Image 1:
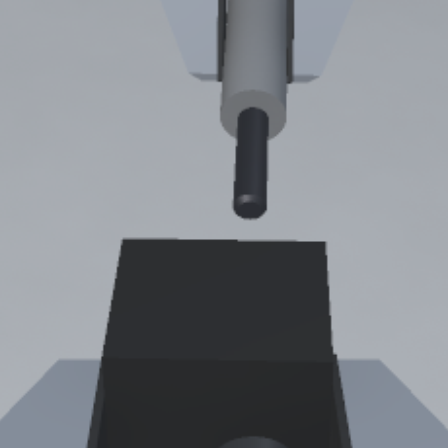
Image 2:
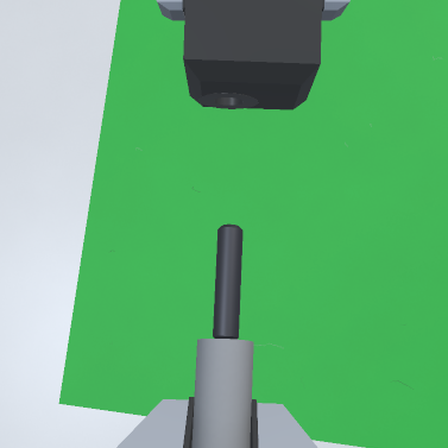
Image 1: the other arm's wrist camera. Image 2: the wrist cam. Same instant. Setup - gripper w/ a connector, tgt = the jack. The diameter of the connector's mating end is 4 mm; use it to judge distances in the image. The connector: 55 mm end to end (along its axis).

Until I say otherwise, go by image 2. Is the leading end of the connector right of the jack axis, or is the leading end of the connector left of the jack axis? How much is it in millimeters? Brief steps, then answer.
Leading end at (230, 226), jack at (228, 101)
Gap along the axis ≈ 20.2 mm
Pushed straight in, it lands at (234, 100)
Its miss has a component of 6.1 px right
Scale that way ≈ 6.26 px/mm
Offset = 6.1 / 6.26 = 1.0 mm
So: right, 1.0 mm
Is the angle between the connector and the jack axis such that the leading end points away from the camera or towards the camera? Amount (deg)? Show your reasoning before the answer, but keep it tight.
Leading end at (230, 226)
30 mm back along its center line: (222, 421)
If it were straight, that would be at (224, 419)
The difference has a component of 4.0 px towards the camera
At about 1.02 px/mm, that's 4.0 / 1.02 = 3.9 mm
Its back end leans asin(3.9 / 30) = 7° that way, so its leading end points away from the camera
So: away, 7 deg
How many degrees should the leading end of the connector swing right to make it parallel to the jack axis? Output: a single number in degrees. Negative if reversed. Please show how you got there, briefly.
Leading end at (230, 226)
30 mm back along its center line: (222, 421)
If it were straight, that would be at (224, 419)
The difference has a component of 2.1 px left
At about 6.59 px/mm, that's 2.1 / 6.59 = 0.3 mm
Its back end leans asin(0.3 / 30) = 1° that way, so its leading end points right
So: -1
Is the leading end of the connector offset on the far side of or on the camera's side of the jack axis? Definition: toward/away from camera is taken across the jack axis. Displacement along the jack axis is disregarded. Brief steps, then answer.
Image 2: leading end at (230, 226), jack at (228, 101)
Image 1: leading end at (249, 210), jack at (256, 327)
Let g be the gap along the axis, d the offset away from image 2's camera, and s the offset to the right in image 2
s ≈ 1.0 mm
In image 2 it looks 19.3 mm out along the axis: 0.97 g + 0.26 d = 19.3
In image 1 it looks 13.6 mm out along the axis: 0.64 g - 0.77 d = 13.6
Solving: g = 20.1 mm, d = -0.9 mm
So: camera's side
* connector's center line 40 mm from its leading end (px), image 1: (256, 22)
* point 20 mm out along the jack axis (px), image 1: (257, 217)
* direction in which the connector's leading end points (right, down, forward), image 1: [-0.04, 0.61, -0.79]
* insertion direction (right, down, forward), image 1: [-0.04, 0.51, -0.86]
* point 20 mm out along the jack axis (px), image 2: (224, 225)
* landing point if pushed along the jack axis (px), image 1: (246, 321)
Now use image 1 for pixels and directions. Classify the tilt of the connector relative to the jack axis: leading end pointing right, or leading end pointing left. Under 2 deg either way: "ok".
ok
